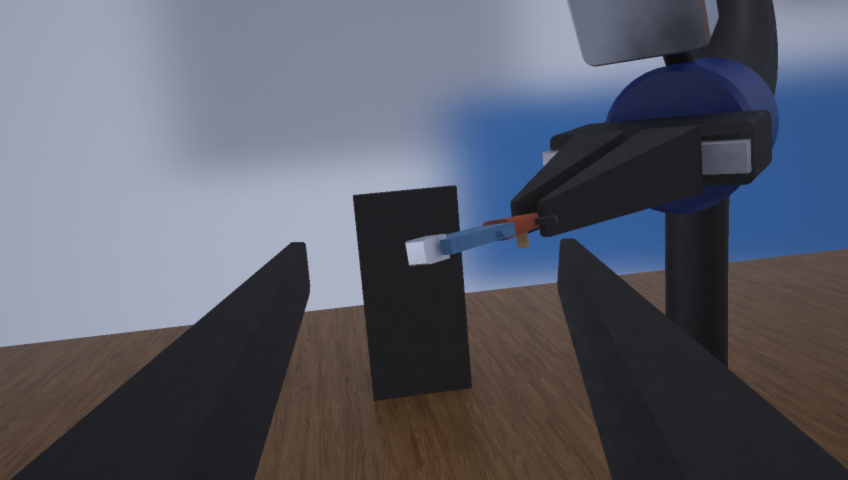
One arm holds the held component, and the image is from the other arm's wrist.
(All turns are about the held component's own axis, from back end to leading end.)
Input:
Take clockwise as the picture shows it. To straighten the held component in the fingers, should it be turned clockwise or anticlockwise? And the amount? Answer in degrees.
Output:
Clockwise, 7°

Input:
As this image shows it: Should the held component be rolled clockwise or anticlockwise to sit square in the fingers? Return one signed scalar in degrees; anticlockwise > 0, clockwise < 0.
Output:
-7
